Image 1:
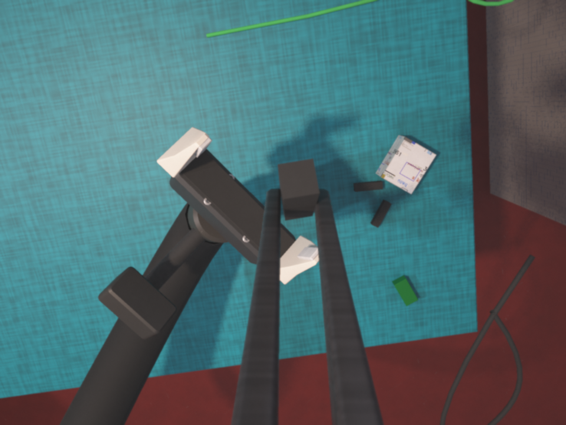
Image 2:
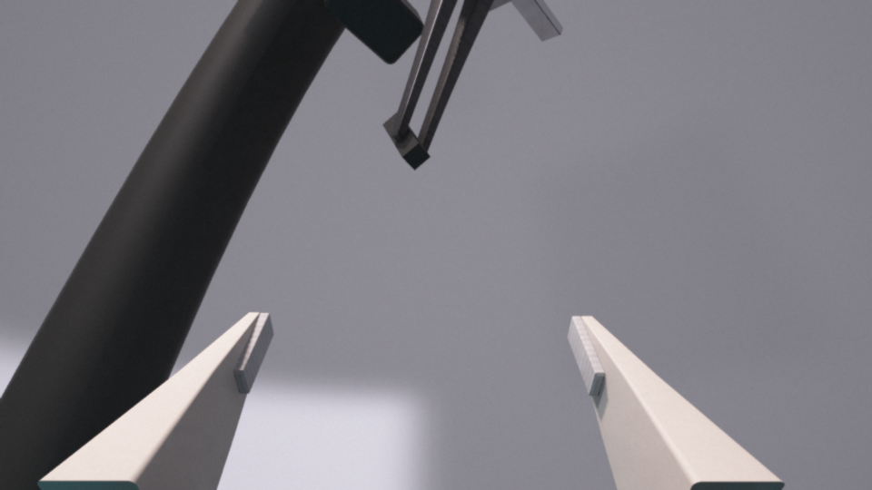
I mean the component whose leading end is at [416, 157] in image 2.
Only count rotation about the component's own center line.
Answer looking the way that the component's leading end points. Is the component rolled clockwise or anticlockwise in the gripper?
anticlockwise
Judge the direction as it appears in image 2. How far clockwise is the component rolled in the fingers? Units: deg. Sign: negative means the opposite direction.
9.5
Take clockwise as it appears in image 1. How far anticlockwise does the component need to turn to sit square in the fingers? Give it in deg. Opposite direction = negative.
-9.5
